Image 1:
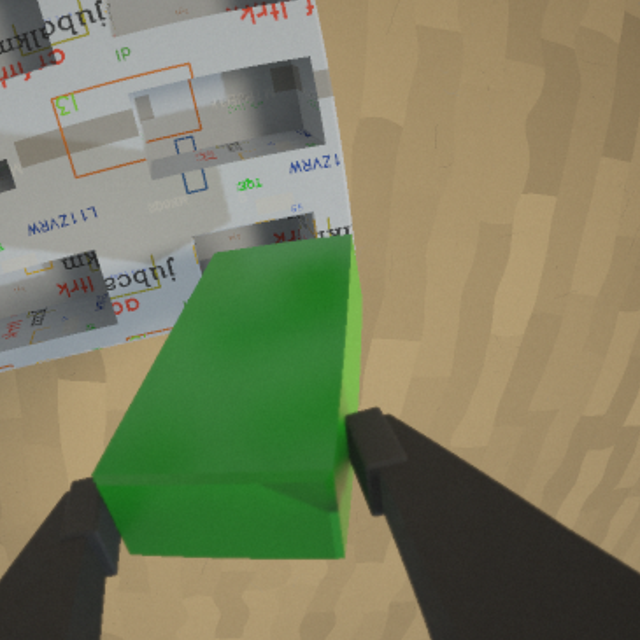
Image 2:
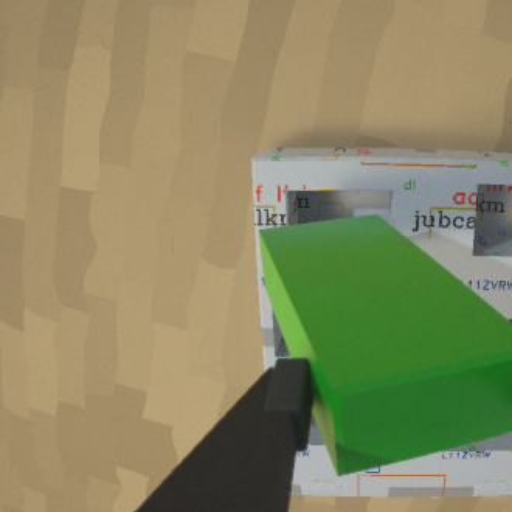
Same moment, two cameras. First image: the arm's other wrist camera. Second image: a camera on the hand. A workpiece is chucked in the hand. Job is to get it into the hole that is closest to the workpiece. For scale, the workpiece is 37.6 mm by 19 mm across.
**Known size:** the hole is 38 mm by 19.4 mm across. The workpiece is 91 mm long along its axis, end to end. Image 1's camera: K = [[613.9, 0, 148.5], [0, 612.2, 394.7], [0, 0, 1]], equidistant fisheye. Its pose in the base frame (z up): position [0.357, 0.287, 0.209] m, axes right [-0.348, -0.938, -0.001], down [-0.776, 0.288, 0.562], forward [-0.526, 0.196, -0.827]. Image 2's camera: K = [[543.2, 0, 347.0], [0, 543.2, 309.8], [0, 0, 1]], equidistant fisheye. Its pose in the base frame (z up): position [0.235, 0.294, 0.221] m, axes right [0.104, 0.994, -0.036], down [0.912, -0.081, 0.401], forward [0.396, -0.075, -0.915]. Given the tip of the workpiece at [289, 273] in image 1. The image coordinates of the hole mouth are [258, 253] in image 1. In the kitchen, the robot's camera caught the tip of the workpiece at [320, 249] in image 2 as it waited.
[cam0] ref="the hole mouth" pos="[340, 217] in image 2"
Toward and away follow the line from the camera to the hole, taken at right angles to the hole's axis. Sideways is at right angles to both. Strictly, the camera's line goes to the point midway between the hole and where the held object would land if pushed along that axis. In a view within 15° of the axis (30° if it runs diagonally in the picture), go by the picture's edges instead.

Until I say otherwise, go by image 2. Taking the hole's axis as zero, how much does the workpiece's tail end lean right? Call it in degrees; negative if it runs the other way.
18
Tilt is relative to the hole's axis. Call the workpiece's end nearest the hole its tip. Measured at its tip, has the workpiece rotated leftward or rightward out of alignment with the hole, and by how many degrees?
Leftward, 18°
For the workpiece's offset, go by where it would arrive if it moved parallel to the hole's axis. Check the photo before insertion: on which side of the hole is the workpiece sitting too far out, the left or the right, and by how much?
The left, 5.0 mm
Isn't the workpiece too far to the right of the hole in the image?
No
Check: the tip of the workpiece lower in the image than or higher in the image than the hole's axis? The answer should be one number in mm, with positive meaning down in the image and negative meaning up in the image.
3.7
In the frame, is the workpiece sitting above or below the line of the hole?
Below
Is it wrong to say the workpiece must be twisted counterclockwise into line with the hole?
Yes
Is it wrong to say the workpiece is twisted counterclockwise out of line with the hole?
No
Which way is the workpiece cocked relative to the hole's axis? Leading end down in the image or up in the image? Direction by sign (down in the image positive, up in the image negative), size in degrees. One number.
-1
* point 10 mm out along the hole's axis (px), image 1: [263, 265]
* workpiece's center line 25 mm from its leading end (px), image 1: [277, 316]
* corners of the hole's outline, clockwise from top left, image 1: [192, 238], [312, 213], [320, 269], [205, 293]
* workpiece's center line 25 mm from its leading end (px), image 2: [340, 277]
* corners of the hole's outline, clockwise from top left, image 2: [286, 191], [393, 191], [392, 243], [288, 242]
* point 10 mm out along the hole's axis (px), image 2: [338, 224]
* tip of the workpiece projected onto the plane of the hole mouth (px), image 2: [326, 227]
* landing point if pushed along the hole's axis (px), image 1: [271, 239]
